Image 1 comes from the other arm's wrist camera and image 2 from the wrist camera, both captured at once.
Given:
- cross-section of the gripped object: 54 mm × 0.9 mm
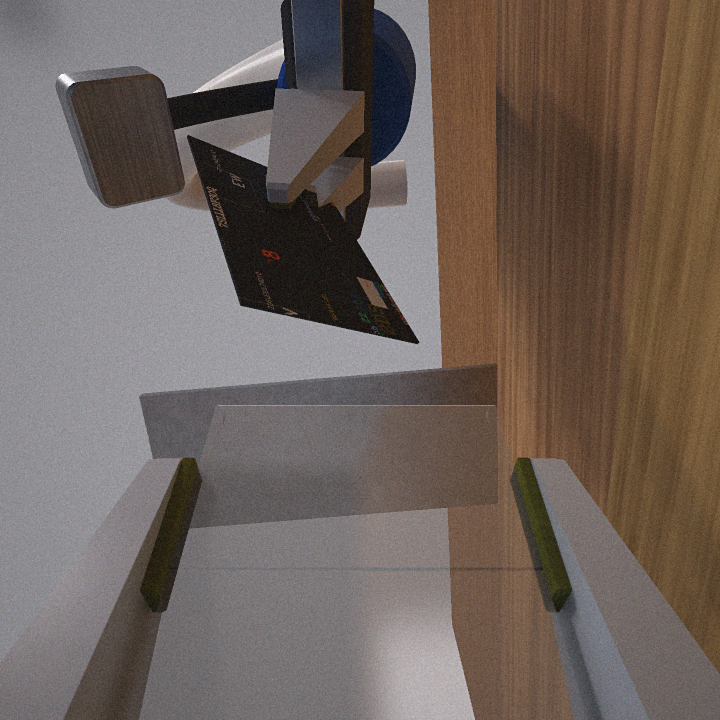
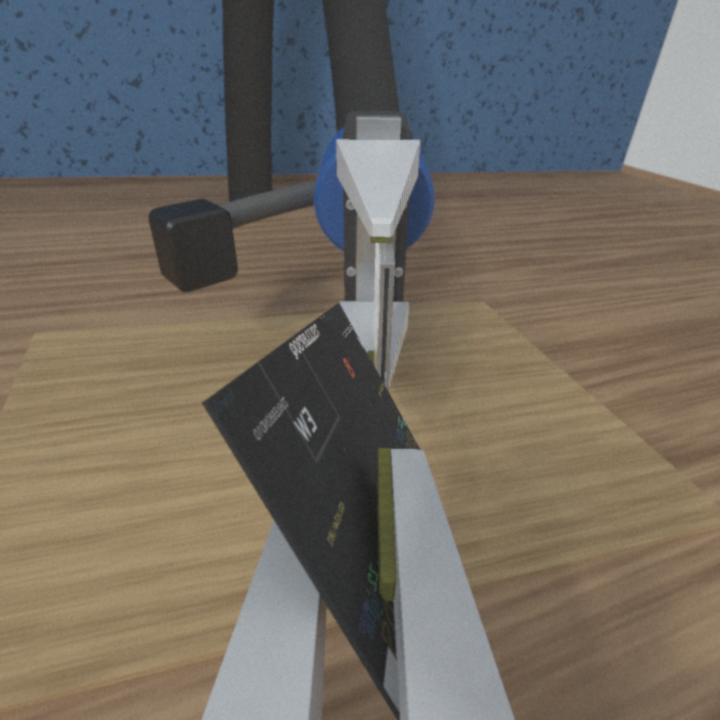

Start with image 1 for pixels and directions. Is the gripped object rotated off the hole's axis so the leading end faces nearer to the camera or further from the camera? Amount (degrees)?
8 deg further
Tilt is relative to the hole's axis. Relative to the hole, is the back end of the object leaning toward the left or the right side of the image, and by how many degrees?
Toward the left side, 20 degrees
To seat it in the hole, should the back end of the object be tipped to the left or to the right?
right
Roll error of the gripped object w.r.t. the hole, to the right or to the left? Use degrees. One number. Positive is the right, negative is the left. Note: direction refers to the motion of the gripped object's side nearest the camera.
+31
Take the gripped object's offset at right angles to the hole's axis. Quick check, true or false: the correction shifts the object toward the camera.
False
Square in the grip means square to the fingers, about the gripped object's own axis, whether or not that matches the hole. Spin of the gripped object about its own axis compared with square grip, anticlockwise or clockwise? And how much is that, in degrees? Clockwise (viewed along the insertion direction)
30 deg anticlockwise
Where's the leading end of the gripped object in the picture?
(341, 326)
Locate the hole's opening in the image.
(356, 411)
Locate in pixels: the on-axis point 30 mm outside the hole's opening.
(356, 326)
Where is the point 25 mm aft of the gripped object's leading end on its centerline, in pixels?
(312, 267)
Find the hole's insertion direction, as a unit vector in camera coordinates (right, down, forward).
[0.00, 0.65, -0.76]
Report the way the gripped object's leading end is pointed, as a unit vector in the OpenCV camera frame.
[0.34, 0.71, -0.62]
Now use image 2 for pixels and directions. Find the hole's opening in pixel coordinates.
(384, 344)
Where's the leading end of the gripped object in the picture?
(384, 386)
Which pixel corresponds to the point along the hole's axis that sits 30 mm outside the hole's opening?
(387, 400)
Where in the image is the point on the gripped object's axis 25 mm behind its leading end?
(374, 417)
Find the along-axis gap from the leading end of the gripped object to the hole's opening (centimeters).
2.9
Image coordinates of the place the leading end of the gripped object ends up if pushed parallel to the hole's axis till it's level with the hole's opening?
(381, 334)
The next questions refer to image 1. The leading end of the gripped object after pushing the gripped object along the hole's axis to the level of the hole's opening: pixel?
(338, 408)
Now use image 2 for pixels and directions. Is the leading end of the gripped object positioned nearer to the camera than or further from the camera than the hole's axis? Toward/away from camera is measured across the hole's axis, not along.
nearer
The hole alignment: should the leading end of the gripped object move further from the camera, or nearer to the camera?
further
